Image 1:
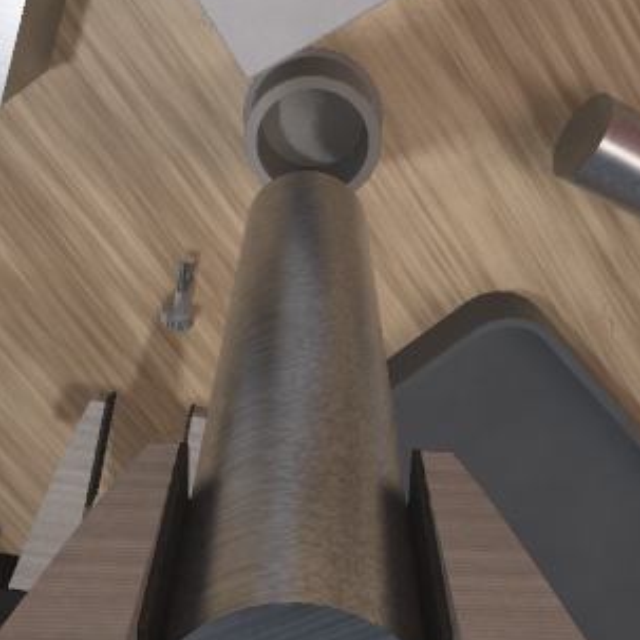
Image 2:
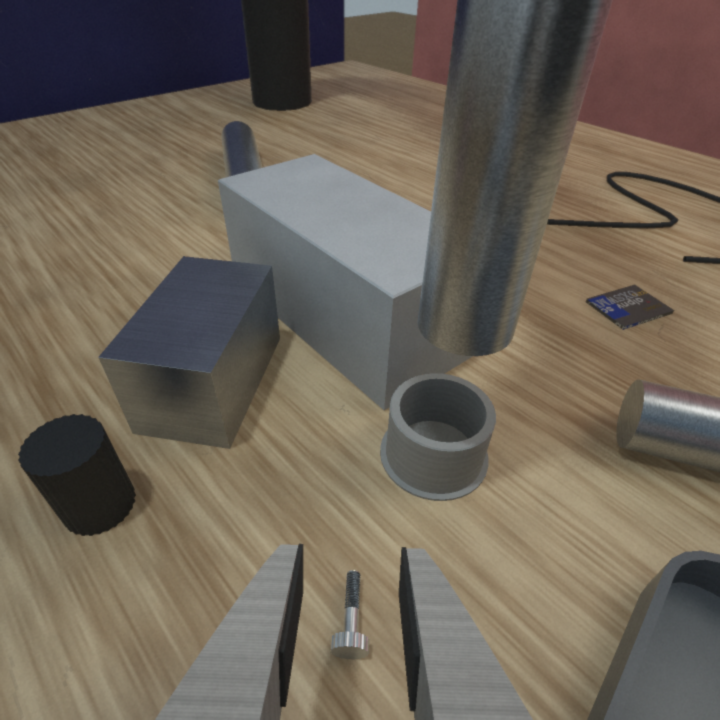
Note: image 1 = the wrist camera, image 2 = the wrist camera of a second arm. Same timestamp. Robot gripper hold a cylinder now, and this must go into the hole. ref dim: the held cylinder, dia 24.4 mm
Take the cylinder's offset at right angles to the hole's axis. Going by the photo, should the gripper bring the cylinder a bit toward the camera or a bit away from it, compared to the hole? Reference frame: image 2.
A bit away from the camera, 6 mm.
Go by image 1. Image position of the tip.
[306, 227]
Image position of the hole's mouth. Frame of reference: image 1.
[312, 143]
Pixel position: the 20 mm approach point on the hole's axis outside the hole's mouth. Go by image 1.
[312, 170]
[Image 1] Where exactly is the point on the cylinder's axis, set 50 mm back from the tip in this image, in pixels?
[302, 361]
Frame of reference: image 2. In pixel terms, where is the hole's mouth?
[442, 408]
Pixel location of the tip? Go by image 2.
[465, 325]
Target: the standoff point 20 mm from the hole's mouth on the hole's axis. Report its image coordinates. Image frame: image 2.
[452, 361]
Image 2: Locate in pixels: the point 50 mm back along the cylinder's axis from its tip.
[509, 112]
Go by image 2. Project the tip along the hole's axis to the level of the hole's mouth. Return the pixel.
[444, 422]
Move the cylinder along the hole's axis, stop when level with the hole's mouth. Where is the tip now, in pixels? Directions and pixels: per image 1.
[308, 165]
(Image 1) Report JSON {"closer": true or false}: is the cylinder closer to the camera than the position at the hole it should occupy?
{"closer": false}
